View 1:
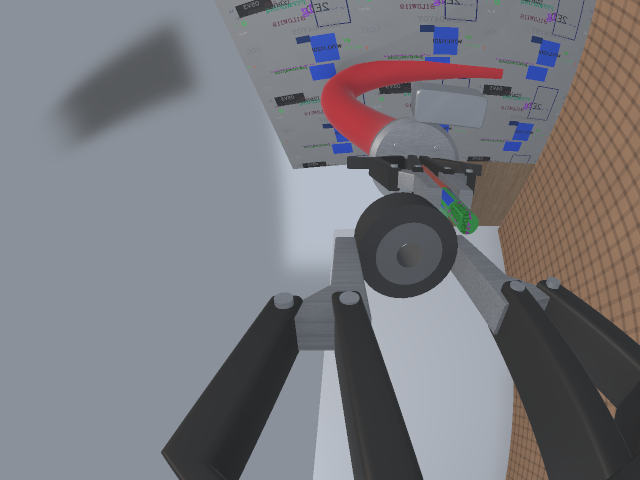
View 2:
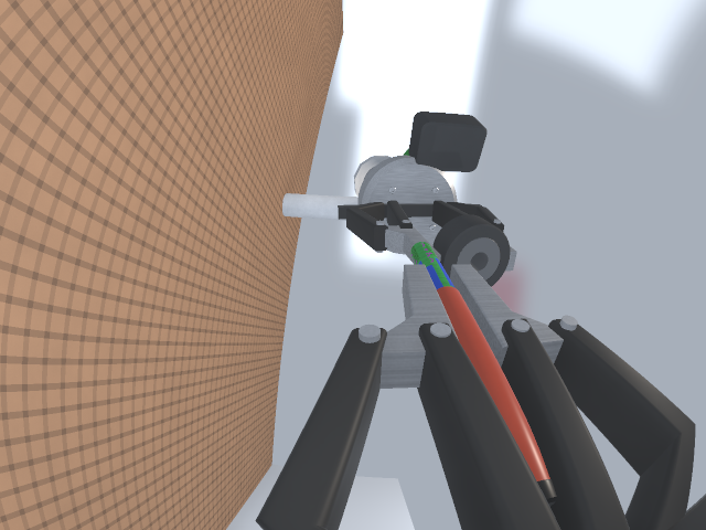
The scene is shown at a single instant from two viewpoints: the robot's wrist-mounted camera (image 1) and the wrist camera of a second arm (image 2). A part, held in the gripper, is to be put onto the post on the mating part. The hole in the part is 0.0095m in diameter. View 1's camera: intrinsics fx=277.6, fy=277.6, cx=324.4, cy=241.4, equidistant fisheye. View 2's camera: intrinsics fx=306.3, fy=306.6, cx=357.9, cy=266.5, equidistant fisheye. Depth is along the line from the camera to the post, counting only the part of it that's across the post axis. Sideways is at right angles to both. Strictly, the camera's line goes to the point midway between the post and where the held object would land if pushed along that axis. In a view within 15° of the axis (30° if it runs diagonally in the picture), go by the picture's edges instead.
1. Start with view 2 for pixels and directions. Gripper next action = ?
Swing the part's tail end 8° right, pivoting on its leading end. Shift the part 28.7 mm left and 5.5 mm up in the image. Then slide it straight on.

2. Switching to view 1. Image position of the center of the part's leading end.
[399, 236]

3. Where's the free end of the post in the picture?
[468, 223]

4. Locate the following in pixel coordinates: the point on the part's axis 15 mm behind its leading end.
[409, 254]

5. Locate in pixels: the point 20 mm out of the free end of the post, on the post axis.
[486, 246]

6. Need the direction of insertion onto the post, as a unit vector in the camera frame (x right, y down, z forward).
[0.14, -0.43, 0.89]

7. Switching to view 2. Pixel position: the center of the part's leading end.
[479, 261]

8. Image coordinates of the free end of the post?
[421, 251]

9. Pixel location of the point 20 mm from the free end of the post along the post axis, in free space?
[413, 236]

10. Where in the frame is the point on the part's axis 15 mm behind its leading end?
[465, 249]

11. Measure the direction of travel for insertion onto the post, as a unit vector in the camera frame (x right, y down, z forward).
[0.00, 0.42, -0.91]

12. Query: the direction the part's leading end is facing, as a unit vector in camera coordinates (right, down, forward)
[0.13, 0.42, -0.90]

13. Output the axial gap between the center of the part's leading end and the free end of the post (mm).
2.4 mm

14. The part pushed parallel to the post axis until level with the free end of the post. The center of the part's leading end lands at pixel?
[481, 263]

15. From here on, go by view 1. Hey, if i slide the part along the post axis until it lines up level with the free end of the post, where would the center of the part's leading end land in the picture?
[398, 233]
